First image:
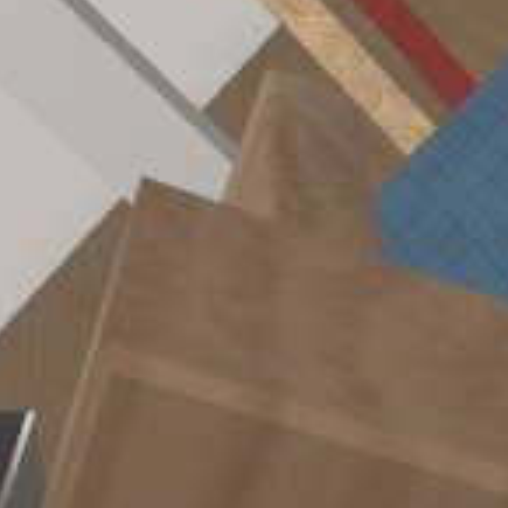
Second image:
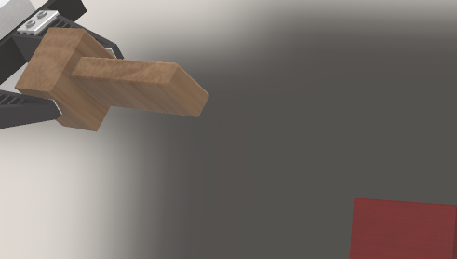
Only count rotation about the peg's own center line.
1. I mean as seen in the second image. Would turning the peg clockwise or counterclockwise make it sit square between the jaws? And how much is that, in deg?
20° clockwise
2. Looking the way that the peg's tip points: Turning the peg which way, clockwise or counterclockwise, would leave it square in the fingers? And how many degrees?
20° counterclockwise
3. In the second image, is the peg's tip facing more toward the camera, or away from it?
Toward
